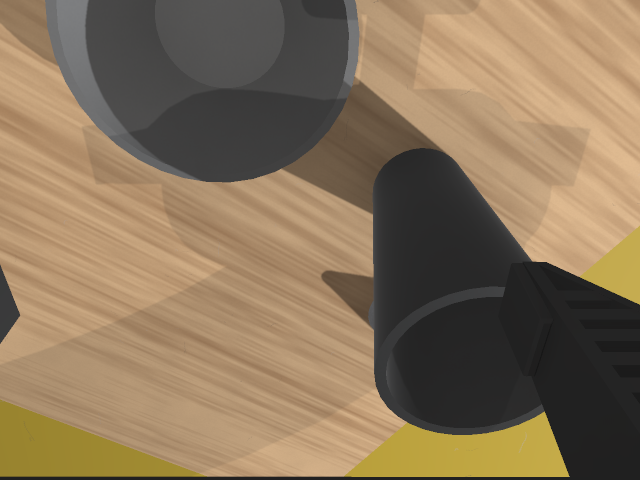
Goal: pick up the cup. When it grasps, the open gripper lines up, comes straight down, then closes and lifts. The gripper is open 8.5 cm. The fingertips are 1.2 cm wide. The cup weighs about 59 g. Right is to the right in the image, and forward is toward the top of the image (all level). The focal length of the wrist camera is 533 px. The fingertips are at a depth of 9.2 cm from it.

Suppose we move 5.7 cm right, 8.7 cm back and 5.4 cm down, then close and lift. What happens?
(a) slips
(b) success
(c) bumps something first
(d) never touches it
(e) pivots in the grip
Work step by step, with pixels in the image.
Open fingertips: [331, 388] and [575, 388]
Their height above the table: 9.7 cm
Way in: clear.
The fingers overlap it by 1.6 cm from their tips.
They meet a corner or a slope.
That's too steep for friction to hold.
Answer: a

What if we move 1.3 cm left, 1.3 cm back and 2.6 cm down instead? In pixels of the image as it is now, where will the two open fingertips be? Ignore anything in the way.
[28, 261] and [403, 262]

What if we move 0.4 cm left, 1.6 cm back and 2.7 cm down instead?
[72, 271] and [440, 272]

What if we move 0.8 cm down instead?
[32, 261] and [491, 262]

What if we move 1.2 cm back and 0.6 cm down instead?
[45, 317] and [483, 318]

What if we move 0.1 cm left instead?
[3, 288] and [496, 289]

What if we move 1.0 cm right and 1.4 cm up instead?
[34, 345] and [596, 346]
